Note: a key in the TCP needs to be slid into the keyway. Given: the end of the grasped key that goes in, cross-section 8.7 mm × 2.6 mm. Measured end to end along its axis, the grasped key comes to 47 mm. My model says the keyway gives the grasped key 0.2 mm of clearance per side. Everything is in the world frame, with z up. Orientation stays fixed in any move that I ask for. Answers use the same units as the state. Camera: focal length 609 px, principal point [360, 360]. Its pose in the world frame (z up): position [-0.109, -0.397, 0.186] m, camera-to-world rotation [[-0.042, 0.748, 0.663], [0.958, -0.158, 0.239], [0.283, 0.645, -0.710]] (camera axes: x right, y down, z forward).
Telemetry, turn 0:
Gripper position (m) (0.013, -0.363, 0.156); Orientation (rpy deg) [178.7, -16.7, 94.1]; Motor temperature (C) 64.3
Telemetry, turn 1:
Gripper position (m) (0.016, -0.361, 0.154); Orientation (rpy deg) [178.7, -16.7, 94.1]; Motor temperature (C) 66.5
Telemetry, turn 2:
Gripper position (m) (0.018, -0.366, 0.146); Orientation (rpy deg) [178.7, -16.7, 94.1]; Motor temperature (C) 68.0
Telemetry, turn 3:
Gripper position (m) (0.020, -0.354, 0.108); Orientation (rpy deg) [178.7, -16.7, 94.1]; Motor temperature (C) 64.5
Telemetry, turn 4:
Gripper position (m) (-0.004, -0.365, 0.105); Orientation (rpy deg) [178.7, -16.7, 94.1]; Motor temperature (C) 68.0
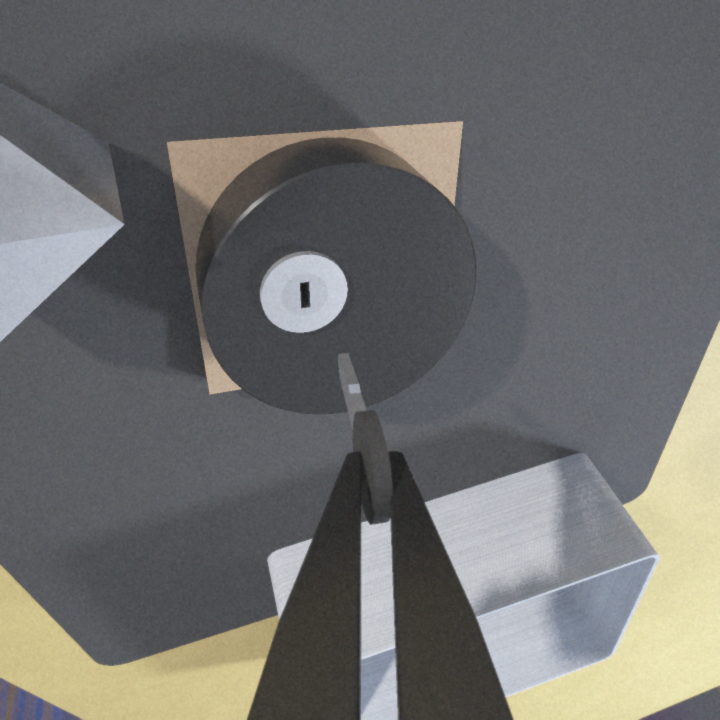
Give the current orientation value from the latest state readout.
[178.7, -16.7, 94.1]
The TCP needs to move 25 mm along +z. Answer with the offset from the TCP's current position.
(0.000, 0.000, 0.025)
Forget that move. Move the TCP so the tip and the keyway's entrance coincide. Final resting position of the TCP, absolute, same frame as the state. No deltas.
(0.002, -0.367, 0.068)
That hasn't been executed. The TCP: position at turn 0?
(0.013, -0.363, 0.156)
